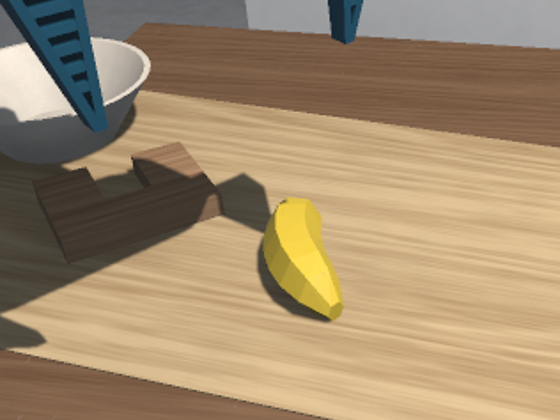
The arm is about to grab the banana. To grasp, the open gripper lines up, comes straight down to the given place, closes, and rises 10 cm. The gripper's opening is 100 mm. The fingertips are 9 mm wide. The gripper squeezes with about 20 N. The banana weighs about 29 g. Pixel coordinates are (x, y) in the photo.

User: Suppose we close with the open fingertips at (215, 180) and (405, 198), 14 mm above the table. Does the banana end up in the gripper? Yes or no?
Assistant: No
